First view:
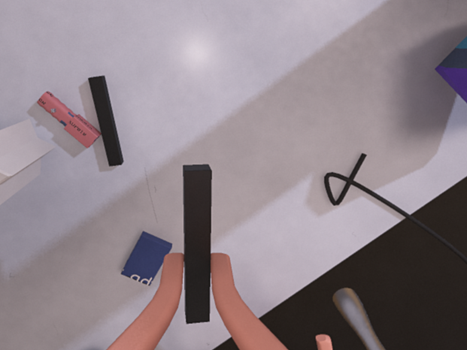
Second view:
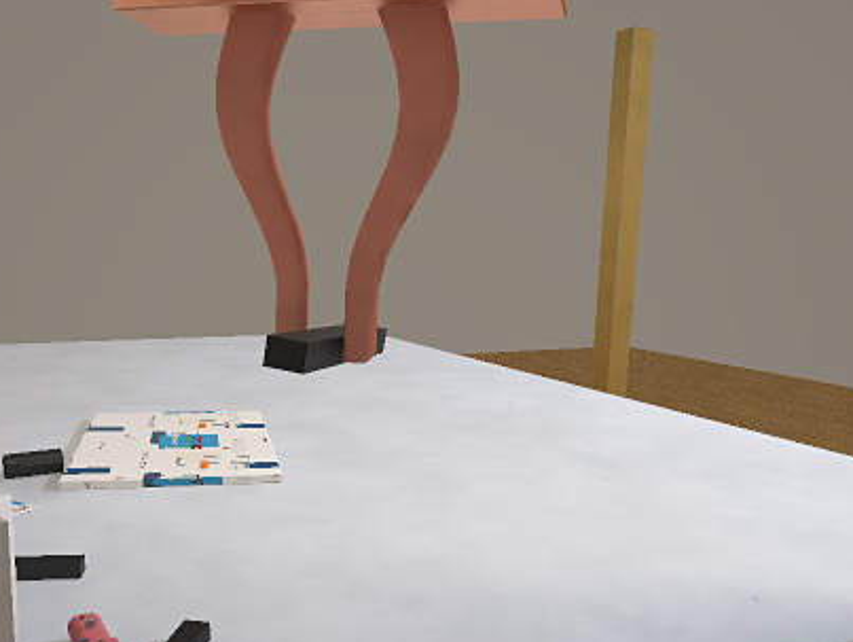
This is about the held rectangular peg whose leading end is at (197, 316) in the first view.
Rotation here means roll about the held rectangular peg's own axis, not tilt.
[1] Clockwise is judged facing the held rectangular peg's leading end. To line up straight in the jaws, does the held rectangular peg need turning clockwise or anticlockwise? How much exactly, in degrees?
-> 6.9° anticlockwise

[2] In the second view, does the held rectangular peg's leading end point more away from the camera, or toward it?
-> Toward

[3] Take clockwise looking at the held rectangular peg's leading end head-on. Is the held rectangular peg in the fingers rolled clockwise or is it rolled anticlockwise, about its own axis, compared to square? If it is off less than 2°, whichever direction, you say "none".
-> Clockwise
